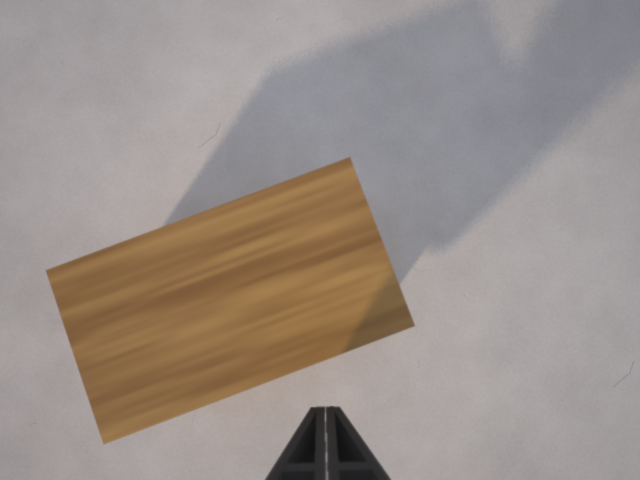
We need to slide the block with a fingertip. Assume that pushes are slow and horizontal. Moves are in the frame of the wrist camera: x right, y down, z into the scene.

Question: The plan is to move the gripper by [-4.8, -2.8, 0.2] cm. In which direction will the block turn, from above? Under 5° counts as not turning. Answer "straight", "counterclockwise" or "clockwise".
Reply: clockwise

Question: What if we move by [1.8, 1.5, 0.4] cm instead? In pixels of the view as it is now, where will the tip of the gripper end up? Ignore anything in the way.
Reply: [389, 473]

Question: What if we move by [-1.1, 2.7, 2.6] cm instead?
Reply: [292, 465]

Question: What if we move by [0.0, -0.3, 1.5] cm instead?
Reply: [325, 393]

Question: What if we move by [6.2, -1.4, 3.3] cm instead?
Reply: [495, 344]

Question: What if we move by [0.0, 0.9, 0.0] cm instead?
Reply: [325, 458]
